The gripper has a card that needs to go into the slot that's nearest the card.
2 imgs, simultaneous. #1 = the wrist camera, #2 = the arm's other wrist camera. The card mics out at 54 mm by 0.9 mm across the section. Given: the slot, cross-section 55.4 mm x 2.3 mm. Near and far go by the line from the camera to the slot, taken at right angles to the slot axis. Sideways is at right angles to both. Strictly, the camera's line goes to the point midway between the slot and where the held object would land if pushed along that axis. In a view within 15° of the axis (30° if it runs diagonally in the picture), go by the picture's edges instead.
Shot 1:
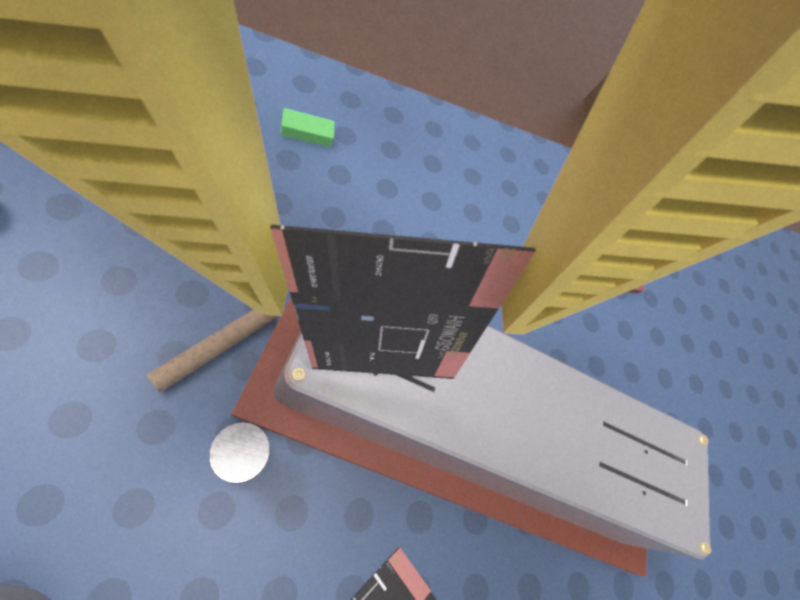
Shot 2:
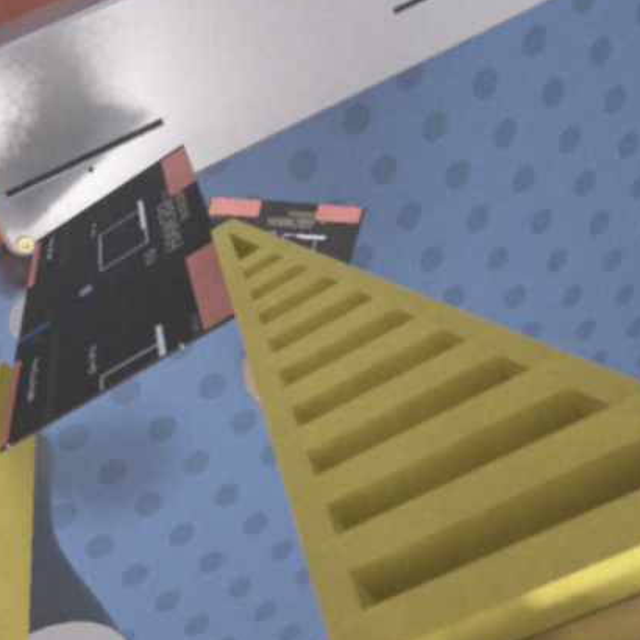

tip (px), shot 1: [383, 373]
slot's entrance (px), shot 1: [378, 364]
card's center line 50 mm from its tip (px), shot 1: [392, 315]
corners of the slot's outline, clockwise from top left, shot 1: [320, 335], [435, 387], [434, 392], [317, 339]
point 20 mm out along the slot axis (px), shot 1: [395, 353]
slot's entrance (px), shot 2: [86, 157]
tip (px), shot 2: [107, 194]
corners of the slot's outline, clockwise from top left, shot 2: [5, 192], [161, 118], [163, 124], [8, 198]
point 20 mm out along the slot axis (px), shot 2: [105, 175]
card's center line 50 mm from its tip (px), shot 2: [111, 281]
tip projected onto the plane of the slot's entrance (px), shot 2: [92, 179]
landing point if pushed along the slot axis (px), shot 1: [371, 380]
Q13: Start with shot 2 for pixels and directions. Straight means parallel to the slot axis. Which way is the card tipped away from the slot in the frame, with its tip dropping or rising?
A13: rising
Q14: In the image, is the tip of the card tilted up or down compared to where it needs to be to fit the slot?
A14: up
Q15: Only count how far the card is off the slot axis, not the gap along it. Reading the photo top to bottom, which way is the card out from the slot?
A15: Toward the bottom
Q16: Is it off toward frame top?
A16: No
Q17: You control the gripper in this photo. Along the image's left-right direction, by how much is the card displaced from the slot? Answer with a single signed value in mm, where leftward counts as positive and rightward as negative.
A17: -2.2 mm
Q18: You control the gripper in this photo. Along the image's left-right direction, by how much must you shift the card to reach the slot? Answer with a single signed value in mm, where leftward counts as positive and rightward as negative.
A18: +2.2 mm
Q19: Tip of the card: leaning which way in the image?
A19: Right
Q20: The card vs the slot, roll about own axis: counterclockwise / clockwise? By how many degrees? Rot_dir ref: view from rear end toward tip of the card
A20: counterclockwise, 15°
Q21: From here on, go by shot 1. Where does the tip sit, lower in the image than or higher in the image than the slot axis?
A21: lower
